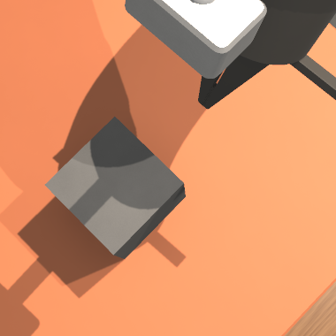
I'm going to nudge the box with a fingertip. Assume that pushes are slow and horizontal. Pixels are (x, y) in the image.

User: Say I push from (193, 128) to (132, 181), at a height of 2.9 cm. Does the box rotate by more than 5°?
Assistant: No
